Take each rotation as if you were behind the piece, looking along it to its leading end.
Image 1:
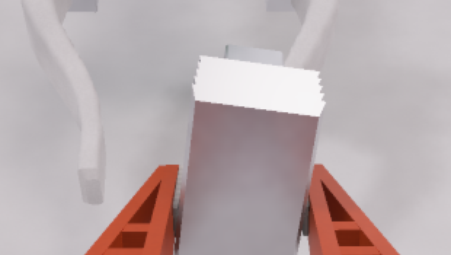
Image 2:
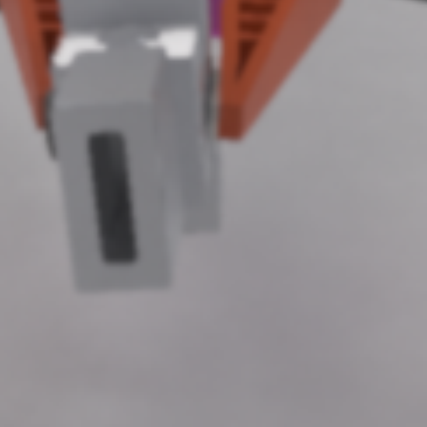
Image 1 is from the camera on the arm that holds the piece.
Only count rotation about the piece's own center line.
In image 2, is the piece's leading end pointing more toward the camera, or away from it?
Toward

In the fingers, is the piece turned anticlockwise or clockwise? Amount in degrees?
8° clockwise

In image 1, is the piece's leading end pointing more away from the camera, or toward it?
Away
